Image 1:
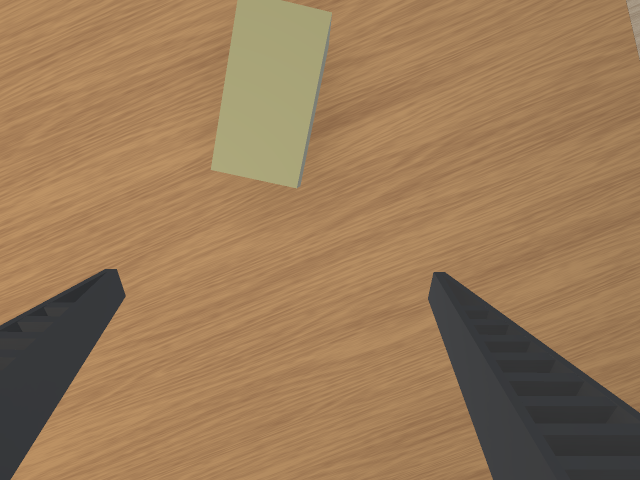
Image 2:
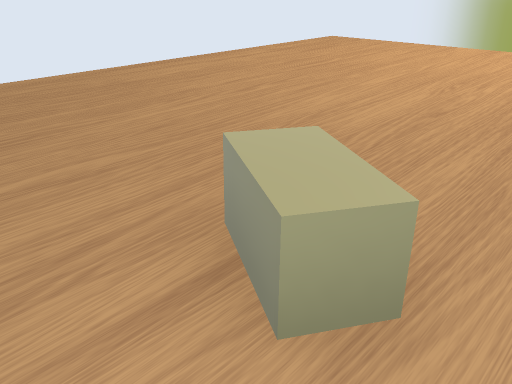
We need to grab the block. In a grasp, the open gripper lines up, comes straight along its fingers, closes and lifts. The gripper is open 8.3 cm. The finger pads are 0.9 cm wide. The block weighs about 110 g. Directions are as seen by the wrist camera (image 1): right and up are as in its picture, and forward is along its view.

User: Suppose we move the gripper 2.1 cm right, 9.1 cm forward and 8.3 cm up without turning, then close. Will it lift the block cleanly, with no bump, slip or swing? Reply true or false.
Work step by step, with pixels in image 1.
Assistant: Open fingertips: (259, 104) and (416, 106)
Their height above the table: 1.3 cm
Way in: a finger hits the block at (246, 125).
Answer: false
